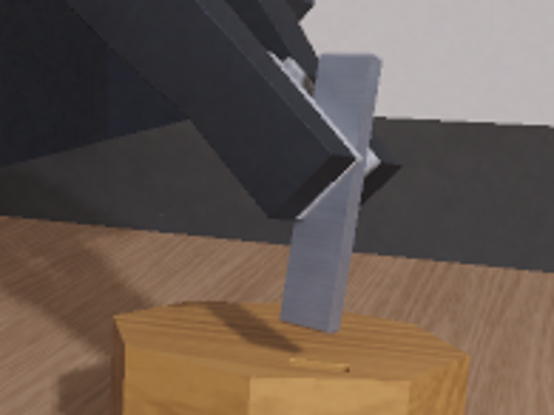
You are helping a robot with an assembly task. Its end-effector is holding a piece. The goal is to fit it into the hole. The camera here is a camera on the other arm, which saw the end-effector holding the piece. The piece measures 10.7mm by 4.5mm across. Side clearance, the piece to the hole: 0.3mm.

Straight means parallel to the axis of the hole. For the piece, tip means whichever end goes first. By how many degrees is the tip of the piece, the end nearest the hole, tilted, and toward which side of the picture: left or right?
5° to the left
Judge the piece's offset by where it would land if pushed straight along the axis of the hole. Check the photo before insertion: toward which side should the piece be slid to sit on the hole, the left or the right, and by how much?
The right, 2 mm
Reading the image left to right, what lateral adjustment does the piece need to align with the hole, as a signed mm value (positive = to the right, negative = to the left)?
+2 mm
